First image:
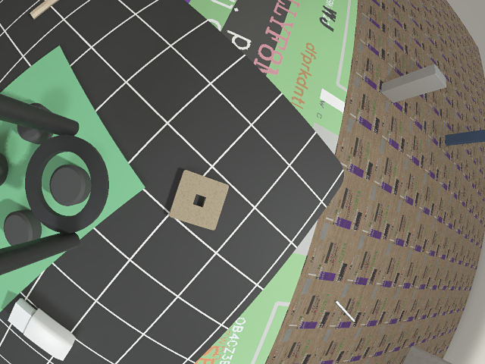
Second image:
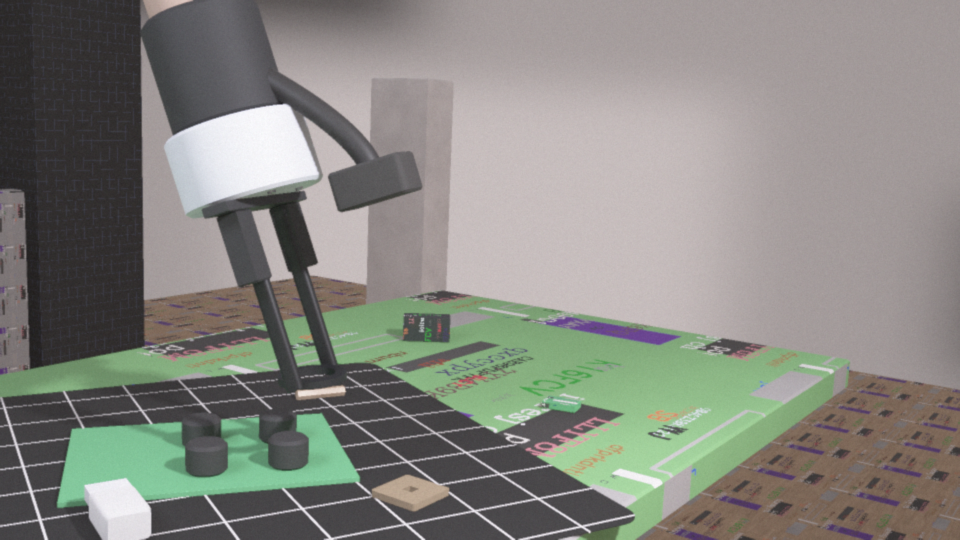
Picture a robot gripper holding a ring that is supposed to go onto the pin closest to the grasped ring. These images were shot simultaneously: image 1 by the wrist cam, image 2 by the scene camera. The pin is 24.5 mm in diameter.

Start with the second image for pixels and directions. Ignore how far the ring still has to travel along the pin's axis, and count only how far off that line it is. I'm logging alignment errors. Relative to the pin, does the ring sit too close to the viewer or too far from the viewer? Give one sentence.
It sits too close to the viewer.
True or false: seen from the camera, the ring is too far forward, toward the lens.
True
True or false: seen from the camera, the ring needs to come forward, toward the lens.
False
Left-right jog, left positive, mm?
13.9 mm
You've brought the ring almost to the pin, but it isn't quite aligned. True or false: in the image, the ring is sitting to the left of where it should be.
False
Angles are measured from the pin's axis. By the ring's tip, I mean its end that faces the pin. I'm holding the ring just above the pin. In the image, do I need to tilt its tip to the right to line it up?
No
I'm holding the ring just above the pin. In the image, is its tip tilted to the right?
Yes
